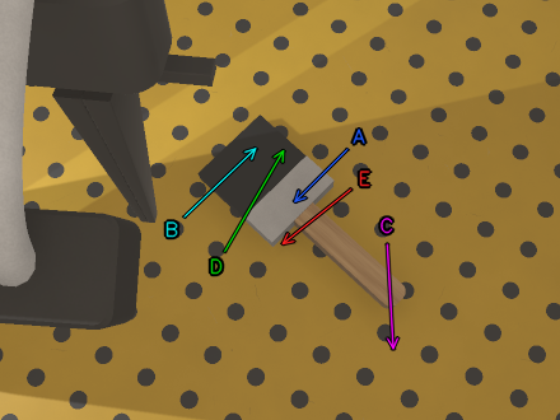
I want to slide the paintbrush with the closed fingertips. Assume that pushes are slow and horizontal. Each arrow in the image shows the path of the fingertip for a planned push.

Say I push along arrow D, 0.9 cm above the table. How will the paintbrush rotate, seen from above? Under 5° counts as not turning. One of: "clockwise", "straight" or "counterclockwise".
clockwise
